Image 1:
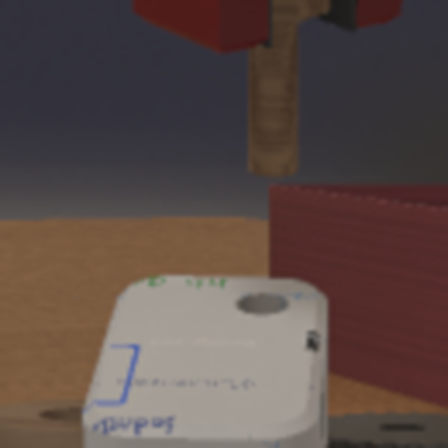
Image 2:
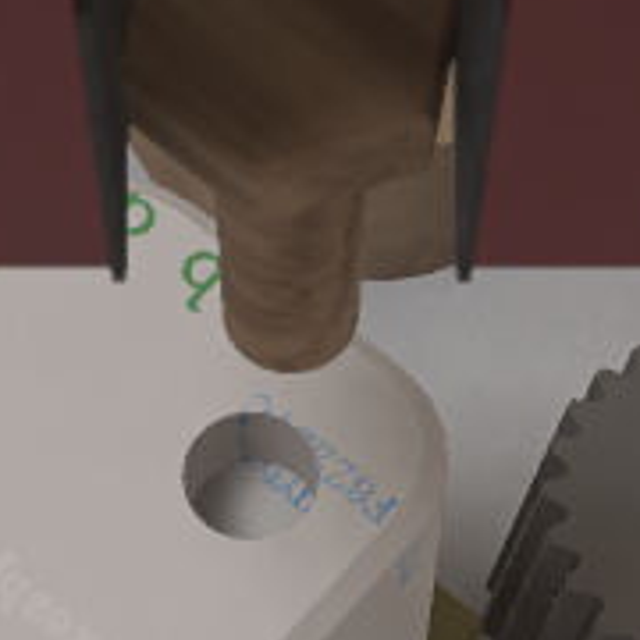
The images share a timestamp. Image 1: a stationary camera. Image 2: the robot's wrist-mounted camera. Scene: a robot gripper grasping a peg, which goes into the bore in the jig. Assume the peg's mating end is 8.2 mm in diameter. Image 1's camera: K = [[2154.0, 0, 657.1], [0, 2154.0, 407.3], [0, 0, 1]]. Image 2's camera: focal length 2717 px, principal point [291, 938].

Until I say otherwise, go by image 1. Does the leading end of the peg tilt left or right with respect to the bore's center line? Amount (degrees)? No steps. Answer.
Left, 1 degree
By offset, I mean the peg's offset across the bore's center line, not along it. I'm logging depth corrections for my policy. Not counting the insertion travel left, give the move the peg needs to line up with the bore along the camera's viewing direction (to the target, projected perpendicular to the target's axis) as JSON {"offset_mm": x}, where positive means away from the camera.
{"offset_mm": -2.1}
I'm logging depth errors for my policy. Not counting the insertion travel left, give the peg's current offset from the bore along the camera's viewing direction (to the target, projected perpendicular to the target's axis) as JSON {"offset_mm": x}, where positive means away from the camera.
{"offset_mm": 2.1}
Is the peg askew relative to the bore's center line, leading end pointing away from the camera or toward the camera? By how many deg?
0 degrees
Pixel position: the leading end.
[272, 168]
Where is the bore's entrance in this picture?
[262, 304]
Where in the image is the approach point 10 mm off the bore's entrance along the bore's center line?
[261, 250]
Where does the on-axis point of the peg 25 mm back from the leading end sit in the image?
[273, 23]
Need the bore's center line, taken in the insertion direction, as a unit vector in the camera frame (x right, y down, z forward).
[-0.07, 0.90, 0.43]
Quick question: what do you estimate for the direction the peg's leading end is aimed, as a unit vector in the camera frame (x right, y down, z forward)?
[-0.08, 0.90, 0.44]
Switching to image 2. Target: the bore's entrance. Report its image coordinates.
[250, 475]
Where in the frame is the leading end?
[290, 309]
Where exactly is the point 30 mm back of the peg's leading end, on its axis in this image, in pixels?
[290, 36]
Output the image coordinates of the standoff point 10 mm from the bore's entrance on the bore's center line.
[247, 414]
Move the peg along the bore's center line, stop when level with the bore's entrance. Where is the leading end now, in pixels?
[293, 468]
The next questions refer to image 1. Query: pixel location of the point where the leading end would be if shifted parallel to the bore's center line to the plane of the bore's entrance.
[274, 299]
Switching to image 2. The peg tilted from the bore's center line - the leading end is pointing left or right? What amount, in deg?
0 degrees
